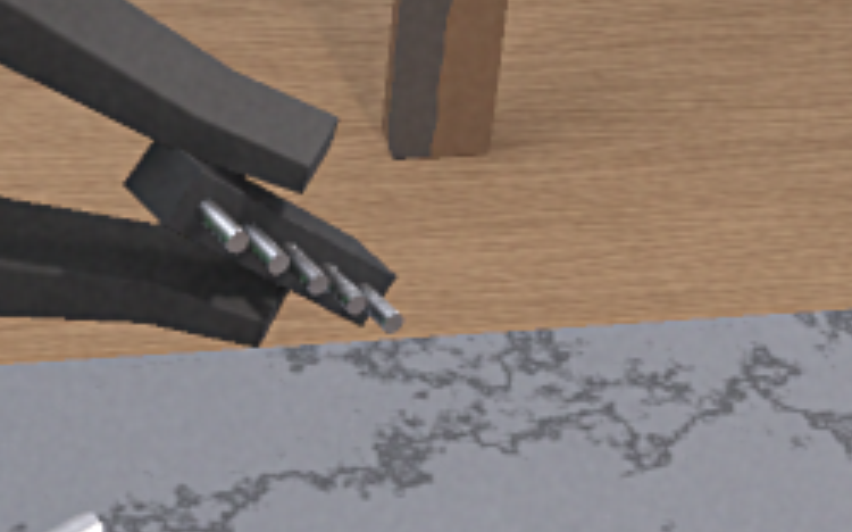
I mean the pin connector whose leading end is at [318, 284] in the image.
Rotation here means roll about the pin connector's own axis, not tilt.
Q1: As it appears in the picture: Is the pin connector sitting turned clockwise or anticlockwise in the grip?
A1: Clockwise
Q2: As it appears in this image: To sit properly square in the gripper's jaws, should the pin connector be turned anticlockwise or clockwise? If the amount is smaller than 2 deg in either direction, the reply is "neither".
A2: Anticlockwise
